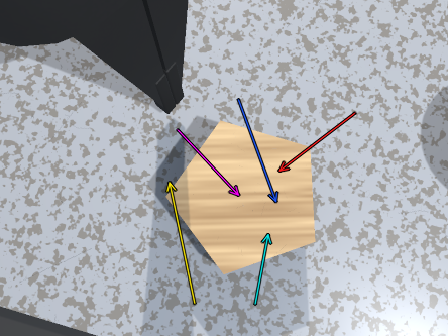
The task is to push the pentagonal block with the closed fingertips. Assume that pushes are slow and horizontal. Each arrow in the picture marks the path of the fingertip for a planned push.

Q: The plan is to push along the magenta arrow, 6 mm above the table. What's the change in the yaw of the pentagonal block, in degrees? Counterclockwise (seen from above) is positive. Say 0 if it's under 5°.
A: 0
